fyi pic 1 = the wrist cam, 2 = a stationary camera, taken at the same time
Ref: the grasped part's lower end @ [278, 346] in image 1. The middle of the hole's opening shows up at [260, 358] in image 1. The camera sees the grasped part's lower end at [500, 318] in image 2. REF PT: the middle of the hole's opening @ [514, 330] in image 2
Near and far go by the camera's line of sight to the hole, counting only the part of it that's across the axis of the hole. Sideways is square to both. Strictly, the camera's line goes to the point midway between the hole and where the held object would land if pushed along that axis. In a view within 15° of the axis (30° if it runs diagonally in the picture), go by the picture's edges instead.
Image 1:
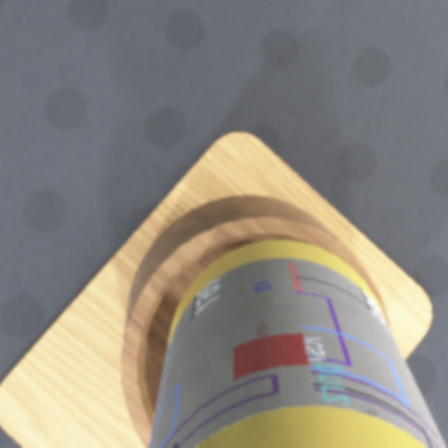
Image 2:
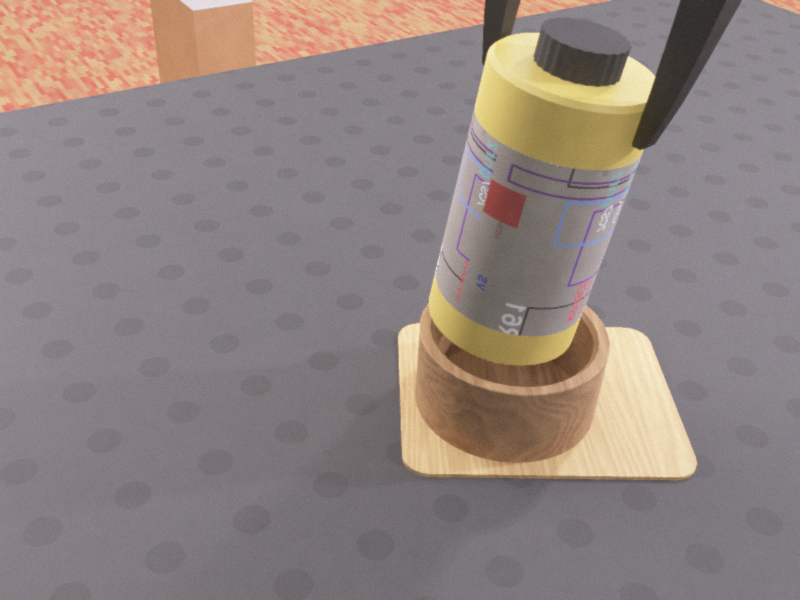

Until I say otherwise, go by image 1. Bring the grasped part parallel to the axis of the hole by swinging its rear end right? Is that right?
Yes
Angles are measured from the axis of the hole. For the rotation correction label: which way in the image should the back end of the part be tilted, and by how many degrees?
Right, 7°
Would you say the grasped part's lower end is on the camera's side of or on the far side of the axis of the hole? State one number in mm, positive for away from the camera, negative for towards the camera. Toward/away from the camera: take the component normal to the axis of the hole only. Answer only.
-3.9
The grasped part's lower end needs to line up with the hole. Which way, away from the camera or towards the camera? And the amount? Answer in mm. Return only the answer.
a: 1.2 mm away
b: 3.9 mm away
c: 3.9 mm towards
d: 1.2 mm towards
b
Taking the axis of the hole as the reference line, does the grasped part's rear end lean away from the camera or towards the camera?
Away
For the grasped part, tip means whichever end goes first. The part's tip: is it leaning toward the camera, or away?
toward
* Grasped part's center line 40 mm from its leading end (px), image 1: [287, 420]
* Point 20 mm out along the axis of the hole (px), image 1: [270, 386]
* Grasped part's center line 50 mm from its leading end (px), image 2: [528, 225]
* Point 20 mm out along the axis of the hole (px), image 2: [519, 294]
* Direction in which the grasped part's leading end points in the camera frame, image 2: [-0.17, 0.78, 0.60]
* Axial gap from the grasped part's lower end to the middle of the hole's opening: 7.3 mm
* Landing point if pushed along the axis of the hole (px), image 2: [498, 331]
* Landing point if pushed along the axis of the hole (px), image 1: [274, 338]
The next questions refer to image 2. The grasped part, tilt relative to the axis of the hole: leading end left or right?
Left
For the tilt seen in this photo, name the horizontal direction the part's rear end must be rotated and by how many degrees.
Left, 7°
